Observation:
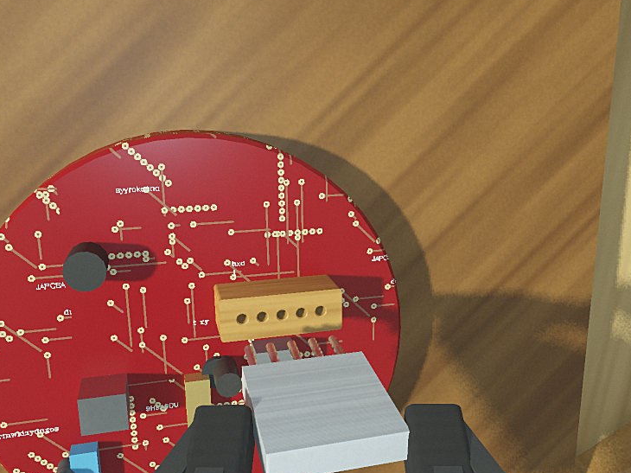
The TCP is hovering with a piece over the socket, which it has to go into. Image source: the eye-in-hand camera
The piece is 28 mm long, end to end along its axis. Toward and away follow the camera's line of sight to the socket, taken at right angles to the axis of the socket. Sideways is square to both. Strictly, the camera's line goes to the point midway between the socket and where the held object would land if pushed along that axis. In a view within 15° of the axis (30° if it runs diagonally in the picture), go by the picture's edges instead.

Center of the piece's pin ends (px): x=291, y=343
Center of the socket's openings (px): x=282, y=315
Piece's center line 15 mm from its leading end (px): x=314, y=397
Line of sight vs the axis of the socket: 23 degrees
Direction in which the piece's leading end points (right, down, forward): [-0.27, -0.36, 0.89]
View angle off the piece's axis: 33 degrees
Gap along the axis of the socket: 9.3 mm
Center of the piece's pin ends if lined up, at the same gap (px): x=293, y=334
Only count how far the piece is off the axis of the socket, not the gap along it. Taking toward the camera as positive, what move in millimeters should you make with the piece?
1.2 mm
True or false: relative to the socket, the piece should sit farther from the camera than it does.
False
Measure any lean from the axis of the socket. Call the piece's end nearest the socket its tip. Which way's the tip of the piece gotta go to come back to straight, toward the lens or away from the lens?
Away
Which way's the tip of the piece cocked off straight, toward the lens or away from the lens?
Toward
